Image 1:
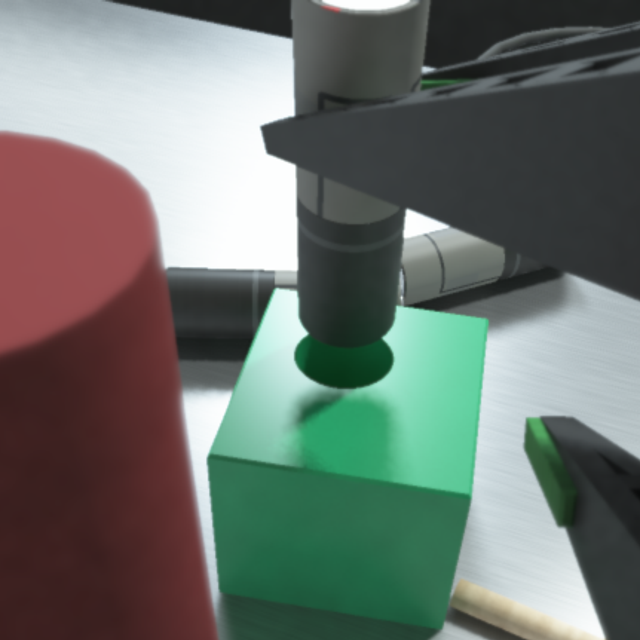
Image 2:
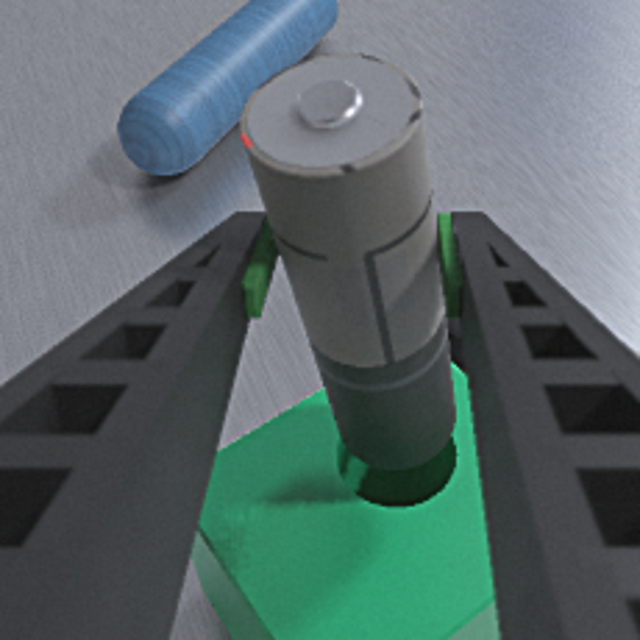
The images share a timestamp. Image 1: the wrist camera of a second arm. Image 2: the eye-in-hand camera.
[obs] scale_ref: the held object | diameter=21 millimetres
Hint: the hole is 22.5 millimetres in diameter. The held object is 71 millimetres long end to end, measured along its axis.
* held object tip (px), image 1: (346, 313)
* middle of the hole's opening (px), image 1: (344, 356)
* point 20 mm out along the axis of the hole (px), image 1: (348, 280)
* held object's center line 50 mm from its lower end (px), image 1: (356, 99)
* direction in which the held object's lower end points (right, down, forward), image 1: [-0.05, 0.58, 0.81]
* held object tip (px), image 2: (396, 415)
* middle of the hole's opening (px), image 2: (396, 452)
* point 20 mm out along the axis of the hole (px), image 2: (397, 386)
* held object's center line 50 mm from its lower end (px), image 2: (355, 226)
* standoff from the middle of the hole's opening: 11.8 mm
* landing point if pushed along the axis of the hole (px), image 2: (396, 453)
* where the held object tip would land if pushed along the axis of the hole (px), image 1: (344, 356)
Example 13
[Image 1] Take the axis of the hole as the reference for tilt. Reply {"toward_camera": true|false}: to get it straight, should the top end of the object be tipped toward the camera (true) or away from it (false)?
{"toward_camera": false}
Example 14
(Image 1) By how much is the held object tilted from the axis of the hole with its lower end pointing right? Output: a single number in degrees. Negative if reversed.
1
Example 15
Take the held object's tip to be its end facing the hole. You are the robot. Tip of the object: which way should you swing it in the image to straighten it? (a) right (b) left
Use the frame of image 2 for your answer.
b
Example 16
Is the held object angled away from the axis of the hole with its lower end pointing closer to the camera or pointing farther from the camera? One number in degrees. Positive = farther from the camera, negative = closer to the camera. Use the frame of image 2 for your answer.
6
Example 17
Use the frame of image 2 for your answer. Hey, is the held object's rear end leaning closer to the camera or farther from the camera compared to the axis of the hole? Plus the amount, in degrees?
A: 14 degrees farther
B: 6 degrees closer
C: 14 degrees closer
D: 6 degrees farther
B
